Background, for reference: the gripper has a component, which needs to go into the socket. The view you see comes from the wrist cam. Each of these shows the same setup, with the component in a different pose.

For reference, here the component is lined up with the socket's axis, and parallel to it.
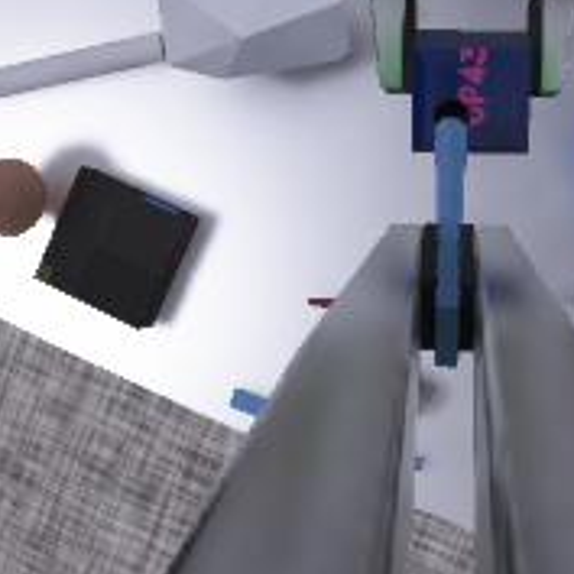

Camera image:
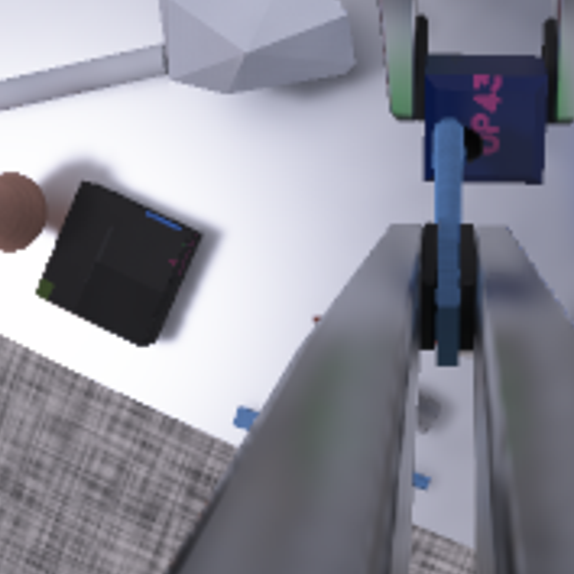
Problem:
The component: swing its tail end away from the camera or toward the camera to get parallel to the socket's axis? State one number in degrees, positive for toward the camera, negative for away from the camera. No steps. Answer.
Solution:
0
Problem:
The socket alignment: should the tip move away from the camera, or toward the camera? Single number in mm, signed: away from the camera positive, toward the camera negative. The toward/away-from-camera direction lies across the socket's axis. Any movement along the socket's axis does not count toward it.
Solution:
+2.2
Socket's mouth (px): (464, 145)
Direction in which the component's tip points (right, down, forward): [0.00, -0.32, 0.95]

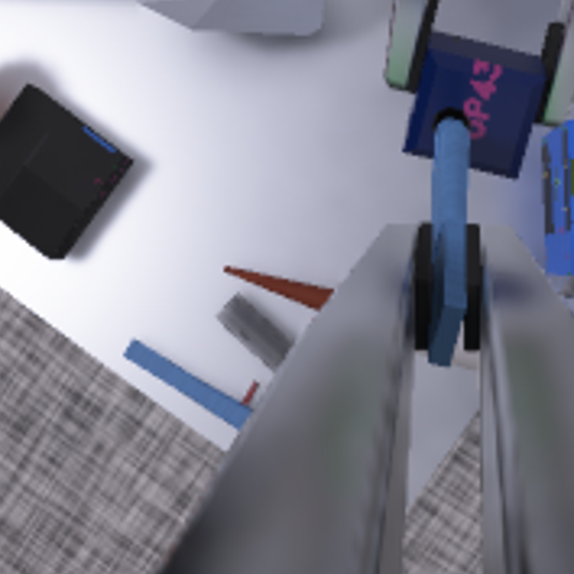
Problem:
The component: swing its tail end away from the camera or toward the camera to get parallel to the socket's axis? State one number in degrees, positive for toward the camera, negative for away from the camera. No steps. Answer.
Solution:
0
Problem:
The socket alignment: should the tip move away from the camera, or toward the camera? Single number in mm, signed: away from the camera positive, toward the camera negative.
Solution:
-0.2
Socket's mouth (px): (451, 125)
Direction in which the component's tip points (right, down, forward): [0.01, -0.32, 0.95]

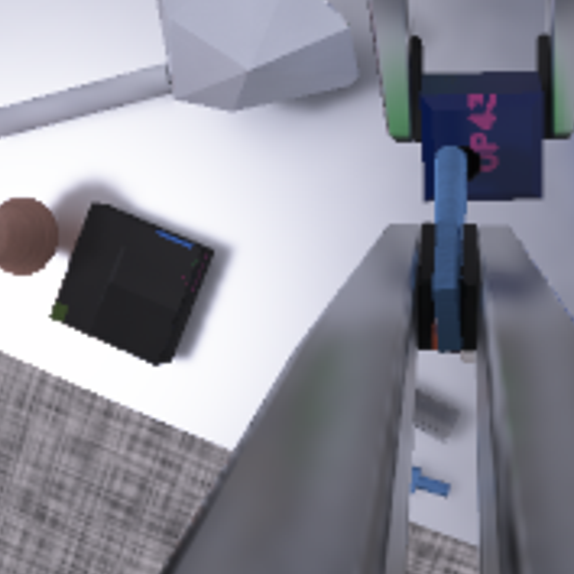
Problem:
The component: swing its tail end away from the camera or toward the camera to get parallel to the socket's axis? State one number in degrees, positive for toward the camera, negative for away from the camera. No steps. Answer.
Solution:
-5
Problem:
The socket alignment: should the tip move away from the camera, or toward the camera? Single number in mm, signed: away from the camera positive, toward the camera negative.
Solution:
+0.7
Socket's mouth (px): (462, 164)
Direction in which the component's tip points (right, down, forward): [0.01, -0.23, 0.97]

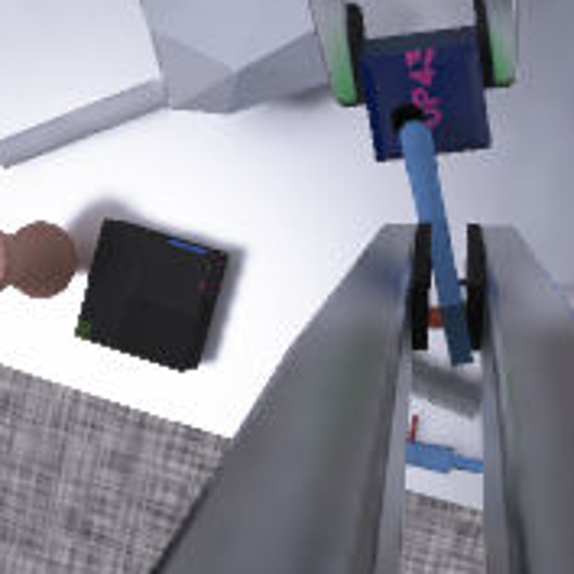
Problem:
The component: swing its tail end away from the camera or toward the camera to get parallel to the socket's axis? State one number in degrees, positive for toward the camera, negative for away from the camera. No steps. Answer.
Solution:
-1
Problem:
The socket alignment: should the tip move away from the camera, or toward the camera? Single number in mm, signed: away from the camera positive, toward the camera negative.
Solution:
0.0
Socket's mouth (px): (407, 121)
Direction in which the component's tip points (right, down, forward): [-0.09, -0.31, 0.95]
